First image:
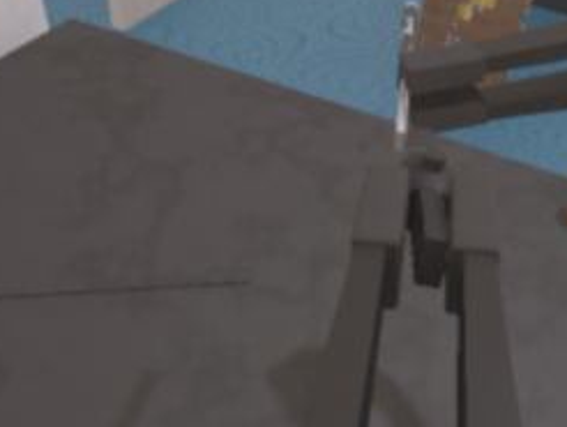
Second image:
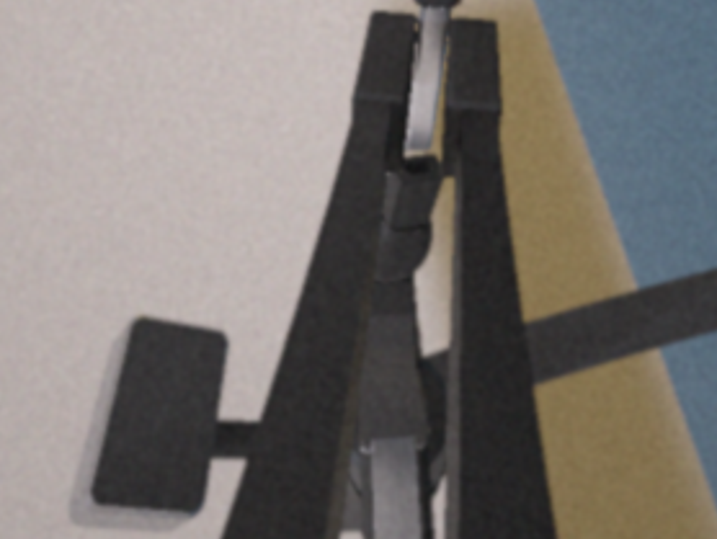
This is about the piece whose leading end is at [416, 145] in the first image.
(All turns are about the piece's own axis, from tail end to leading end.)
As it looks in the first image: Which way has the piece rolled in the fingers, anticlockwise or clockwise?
Clockwise

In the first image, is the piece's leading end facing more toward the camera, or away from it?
Away

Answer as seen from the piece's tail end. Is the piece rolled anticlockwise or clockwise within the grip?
Clockwise

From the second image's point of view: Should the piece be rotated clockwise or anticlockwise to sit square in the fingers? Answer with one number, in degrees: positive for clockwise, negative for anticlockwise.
9
